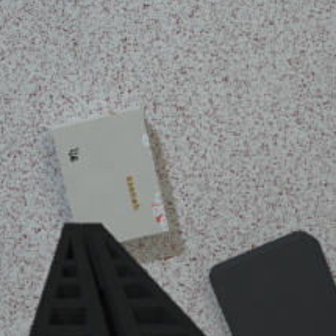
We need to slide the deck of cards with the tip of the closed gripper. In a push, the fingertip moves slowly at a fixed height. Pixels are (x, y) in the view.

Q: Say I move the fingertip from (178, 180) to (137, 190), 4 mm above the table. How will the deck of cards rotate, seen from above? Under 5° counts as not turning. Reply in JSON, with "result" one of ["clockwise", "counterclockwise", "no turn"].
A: {"result": "clockwise"}
